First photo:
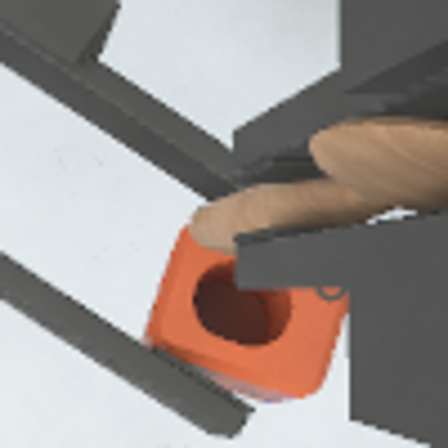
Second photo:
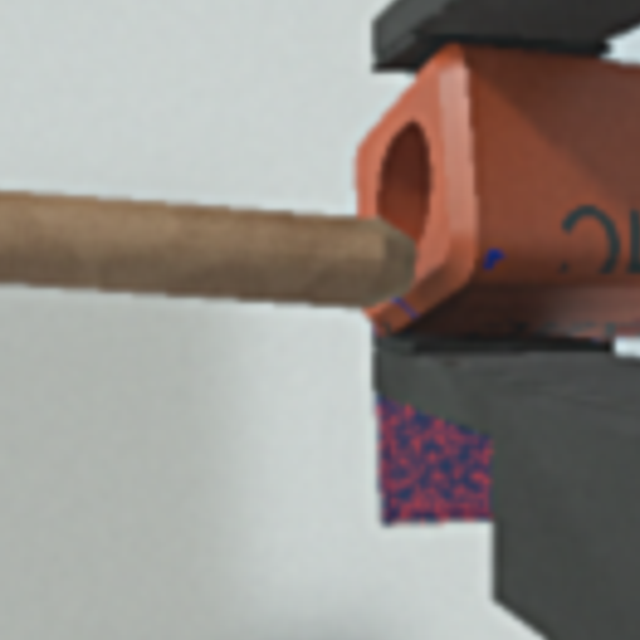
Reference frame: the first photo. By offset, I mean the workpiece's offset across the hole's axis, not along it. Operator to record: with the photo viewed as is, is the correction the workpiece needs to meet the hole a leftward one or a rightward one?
Rightward
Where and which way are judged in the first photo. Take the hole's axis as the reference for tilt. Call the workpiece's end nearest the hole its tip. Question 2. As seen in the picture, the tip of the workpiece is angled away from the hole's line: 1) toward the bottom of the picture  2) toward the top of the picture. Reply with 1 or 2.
2
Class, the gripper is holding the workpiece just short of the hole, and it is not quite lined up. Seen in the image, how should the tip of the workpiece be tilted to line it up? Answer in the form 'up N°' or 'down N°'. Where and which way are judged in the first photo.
down 7°
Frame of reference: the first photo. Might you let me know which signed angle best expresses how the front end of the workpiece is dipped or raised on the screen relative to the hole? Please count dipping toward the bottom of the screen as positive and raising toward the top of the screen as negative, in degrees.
-7°
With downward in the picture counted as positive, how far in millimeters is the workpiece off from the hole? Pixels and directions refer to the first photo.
-13.7 mm
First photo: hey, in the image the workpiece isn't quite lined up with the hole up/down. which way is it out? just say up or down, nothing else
up
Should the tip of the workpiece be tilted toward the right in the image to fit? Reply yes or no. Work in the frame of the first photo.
yes
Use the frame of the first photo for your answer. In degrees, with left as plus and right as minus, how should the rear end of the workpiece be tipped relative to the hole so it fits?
+6°
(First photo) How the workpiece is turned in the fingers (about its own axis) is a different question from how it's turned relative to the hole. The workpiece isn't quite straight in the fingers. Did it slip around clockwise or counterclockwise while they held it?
It slipped around clockwise, 19 degrees.
